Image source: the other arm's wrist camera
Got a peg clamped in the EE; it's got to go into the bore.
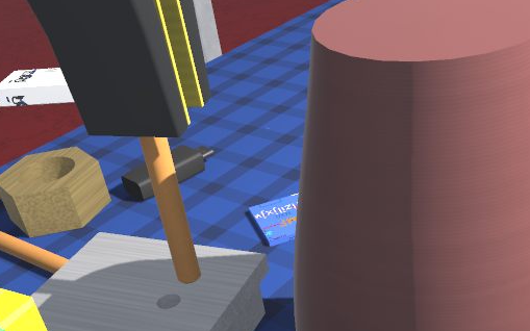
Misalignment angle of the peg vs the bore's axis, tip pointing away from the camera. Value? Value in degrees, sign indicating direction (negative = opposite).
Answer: -4
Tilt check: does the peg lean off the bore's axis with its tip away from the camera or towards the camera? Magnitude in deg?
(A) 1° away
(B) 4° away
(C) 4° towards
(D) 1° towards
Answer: C
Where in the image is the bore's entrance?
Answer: (168, 301)
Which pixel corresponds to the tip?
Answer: (189, 278)
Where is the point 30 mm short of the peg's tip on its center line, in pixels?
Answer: (161, 169)
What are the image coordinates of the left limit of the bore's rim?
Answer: (156, 304)
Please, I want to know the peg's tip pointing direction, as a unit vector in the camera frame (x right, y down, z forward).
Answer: [0.11, 0.84, 0.54]
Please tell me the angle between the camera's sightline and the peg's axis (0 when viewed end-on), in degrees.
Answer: 59°
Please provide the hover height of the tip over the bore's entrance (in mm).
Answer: 7 mm
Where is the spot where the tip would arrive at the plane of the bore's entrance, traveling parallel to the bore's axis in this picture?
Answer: (195, 298)
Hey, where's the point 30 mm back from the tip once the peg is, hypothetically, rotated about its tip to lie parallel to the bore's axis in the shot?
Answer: (160, 173)
